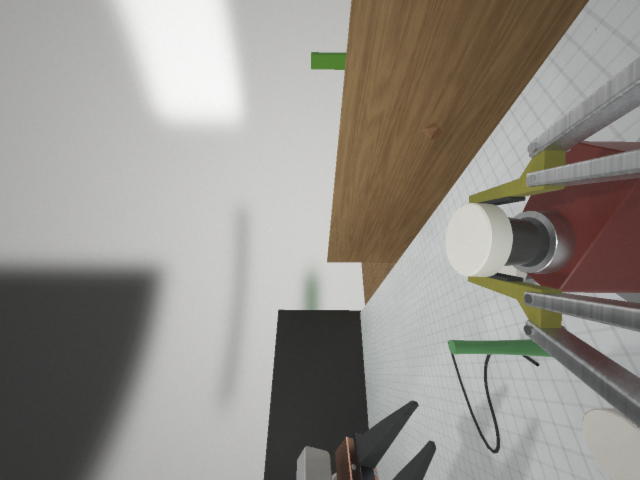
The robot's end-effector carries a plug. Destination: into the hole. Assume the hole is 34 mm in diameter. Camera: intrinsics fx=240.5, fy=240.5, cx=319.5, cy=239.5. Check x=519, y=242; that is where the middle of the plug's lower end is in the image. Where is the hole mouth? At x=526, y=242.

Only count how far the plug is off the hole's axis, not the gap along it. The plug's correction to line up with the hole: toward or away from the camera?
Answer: Away
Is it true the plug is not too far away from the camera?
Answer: Yes
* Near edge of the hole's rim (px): x=550, y=242
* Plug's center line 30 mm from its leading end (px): x=473, y=239
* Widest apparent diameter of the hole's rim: 50 px
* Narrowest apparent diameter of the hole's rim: 43 px
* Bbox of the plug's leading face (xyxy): [502, 219, 540, 264]
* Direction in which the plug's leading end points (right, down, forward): [1.00, 0.05, 0.01]
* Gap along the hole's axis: 13.5 mm
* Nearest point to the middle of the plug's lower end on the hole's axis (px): x=506, y=241
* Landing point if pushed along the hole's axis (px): x=540, y=242
